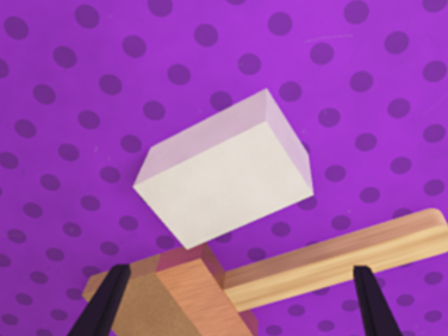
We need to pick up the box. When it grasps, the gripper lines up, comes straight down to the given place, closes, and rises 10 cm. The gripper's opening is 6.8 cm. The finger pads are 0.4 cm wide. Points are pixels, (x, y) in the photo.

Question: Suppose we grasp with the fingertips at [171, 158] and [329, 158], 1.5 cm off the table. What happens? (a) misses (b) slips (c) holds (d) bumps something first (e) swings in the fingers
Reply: d
